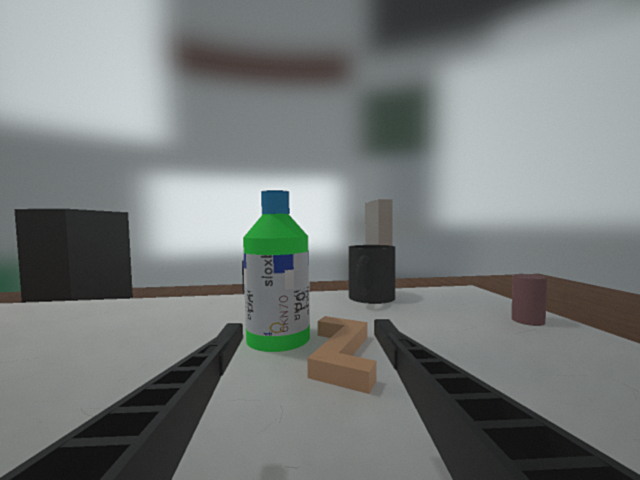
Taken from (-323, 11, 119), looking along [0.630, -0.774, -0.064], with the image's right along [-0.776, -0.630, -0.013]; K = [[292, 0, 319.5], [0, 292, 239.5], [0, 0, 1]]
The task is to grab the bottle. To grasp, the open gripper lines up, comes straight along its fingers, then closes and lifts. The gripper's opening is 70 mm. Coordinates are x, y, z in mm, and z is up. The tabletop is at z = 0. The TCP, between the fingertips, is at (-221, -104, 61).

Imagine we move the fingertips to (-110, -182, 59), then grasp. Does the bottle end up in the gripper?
Yes.
